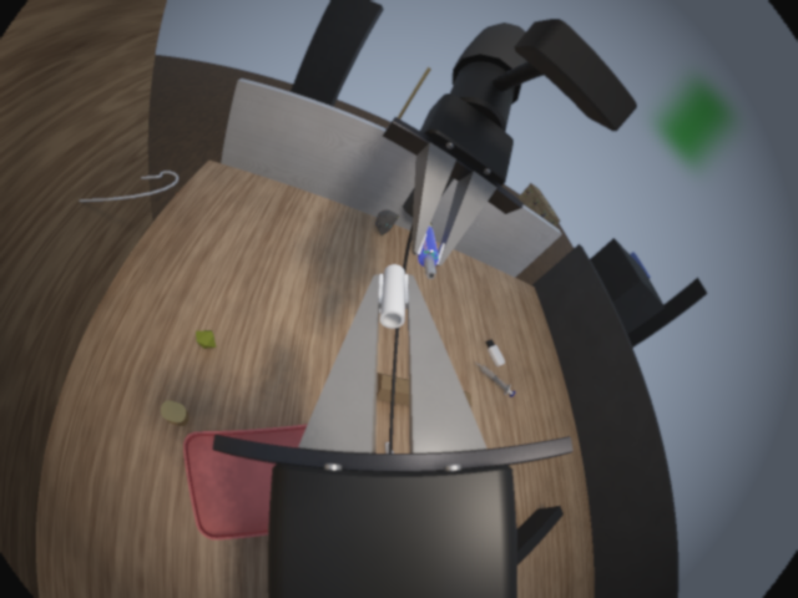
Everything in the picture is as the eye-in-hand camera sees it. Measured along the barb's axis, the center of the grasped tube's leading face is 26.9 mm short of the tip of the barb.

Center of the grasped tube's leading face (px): [394, 272]
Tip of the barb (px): [431, 275]
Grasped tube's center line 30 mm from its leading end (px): [392, 318]
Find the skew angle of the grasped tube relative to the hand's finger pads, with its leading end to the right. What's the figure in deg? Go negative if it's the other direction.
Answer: 1
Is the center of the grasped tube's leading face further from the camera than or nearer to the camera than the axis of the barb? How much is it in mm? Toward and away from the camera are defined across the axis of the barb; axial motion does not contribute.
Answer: Nearer, 24 mm
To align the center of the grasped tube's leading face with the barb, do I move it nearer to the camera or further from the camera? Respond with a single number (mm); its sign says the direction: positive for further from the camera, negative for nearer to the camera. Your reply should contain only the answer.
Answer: 24
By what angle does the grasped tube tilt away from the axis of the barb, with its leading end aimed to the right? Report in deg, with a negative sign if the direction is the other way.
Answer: 1
